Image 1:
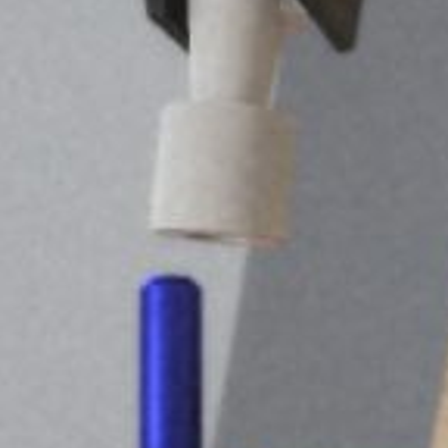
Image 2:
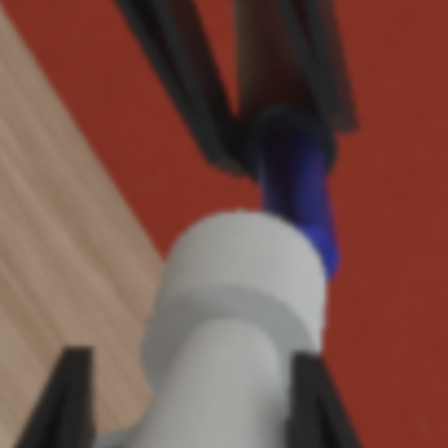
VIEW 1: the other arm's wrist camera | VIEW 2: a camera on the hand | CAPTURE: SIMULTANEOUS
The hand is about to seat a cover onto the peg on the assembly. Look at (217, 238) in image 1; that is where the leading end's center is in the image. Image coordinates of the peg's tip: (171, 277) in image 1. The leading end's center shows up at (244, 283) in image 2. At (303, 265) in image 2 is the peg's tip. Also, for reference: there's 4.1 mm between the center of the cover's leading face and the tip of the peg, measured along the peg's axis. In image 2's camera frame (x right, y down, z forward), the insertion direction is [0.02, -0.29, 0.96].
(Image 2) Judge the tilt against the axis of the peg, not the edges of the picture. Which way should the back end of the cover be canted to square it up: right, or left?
It should be canted right.
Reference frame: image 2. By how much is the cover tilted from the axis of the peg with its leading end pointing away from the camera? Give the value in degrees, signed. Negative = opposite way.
1
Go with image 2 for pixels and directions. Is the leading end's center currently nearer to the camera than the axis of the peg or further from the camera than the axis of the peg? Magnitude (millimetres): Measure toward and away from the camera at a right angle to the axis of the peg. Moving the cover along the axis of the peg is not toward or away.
1 mm nearer
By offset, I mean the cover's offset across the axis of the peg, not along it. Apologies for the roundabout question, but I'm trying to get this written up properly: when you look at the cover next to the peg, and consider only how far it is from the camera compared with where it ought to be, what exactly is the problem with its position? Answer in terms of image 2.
It's too close to the camera
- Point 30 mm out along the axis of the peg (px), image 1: (171, 31)
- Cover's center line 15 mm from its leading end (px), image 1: (229, 110)
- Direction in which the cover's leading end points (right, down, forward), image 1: [-0.10, 0.98, -0.16]
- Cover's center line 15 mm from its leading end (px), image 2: (227, 366)
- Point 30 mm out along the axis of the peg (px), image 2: (324, 444)
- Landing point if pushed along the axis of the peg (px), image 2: (243, 263)
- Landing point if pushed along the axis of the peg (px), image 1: (217, 274)
